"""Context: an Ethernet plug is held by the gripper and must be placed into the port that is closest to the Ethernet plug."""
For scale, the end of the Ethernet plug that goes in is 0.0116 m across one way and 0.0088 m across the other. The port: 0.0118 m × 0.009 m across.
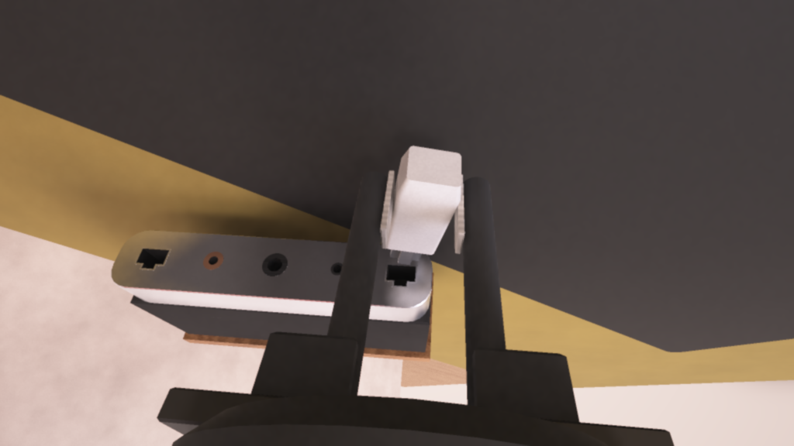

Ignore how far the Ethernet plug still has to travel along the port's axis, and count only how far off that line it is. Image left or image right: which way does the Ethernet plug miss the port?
Image right
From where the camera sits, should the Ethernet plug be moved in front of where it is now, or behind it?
in front
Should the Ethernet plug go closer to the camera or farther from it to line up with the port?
Closer
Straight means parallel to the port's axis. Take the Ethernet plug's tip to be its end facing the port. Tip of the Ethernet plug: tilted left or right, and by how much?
Left by 9°
